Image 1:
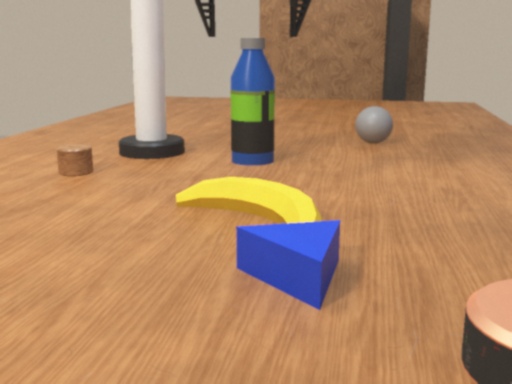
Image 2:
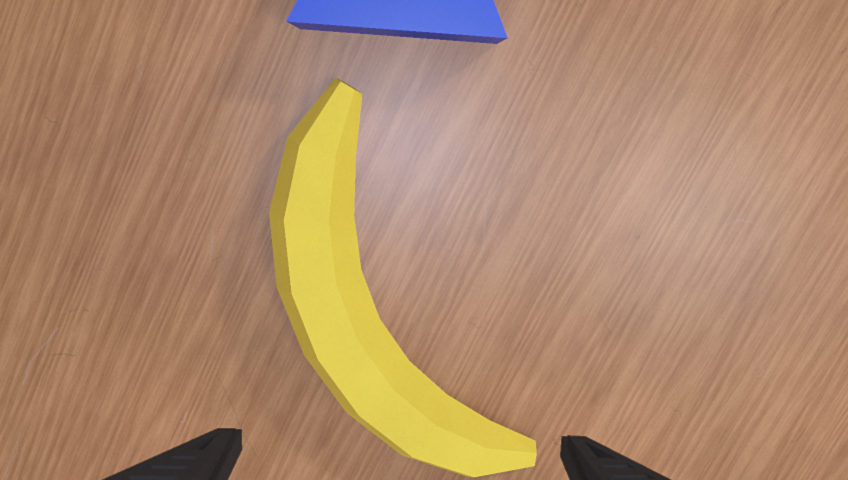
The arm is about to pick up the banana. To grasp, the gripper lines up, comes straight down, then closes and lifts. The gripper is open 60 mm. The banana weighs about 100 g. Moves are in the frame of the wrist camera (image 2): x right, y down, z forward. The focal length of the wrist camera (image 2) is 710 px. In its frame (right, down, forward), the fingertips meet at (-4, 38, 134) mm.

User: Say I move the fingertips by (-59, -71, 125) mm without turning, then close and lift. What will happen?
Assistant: A finger hits the banana on the way in.

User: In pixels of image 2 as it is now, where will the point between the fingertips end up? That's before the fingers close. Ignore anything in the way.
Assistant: (250, 150)

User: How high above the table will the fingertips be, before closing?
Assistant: 18 mm
